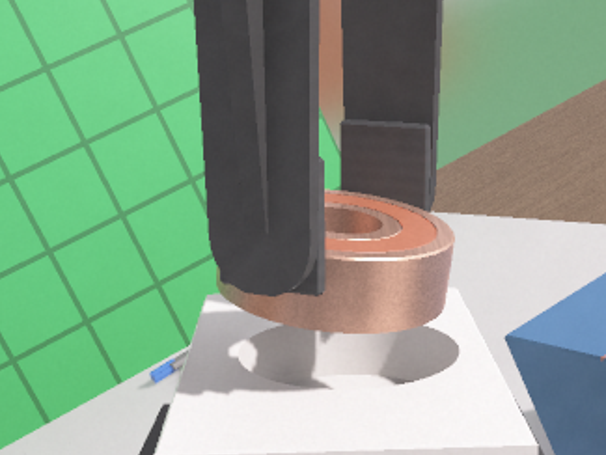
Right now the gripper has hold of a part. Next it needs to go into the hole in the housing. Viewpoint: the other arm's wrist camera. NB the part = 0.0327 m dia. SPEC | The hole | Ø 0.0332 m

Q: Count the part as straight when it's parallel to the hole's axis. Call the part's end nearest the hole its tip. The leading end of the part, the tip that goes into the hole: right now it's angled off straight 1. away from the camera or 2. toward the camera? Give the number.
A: 1
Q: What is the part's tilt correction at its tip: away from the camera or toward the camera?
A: The tip needs 5° toward the camera.
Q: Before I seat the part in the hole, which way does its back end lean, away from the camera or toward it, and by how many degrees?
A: Toward the camera, by 5 degrees.
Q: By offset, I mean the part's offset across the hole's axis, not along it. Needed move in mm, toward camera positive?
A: -6 mm
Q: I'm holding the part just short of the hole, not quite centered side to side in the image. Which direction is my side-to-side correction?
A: Rightward.
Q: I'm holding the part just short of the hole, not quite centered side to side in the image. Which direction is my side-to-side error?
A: Leftward.
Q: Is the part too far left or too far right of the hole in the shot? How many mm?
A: Left, 2 mm
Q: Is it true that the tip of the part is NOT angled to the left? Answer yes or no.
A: no
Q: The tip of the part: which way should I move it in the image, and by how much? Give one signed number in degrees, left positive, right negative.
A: -7°
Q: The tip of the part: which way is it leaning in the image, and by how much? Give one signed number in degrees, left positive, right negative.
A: 7°
